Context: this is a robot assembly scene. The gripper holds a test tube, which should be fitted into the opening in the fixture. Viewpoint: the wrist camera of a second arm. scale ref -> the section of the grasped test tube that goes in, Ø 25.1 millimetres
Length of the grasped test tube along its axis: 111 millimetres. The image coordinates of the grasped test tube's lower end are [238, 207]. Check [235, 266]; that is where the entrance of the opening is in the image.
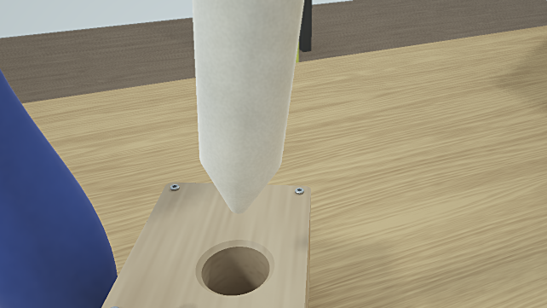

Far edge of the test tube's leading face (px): [237, 200]
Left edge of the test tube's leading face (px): [229, 207]
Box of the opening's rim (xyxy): [200, 243, 269, 292]
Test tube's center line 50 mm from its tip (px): [245, 72]
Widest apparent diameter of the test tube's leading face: 18 px
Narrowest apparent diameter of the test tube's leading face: 13 px
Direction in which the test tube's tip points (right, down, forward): [-0.14, 0.65, 0.74]
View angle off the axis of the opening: 45 degrees
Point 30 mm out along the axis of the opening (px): [226, 204]
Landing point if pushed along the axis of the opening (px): [245, 263]
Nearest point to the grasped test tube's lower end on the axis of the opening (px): [227, 209]
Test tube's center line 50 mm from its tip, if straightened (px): [220, 59]
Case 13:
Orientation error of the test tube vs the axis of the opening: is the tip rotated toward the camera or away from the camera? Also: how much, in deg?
Away, 10 degrees
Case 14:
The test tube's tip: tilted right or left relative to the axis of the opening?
Left
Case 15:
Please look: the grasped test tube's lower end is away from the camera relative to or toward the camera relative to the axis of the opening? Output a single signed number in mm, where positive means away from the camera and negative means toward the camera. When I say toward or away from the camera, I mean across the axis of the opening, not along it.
0.6
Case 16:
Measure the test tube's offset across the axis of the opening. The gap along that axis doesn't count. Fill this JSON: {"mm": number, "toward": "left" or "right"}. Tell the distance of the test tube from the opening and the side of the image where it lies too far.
{"mm": 4.1, "toward": "right"}
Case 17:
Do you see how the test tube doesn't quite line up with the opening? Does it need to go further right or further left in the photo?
It needs to go further left.
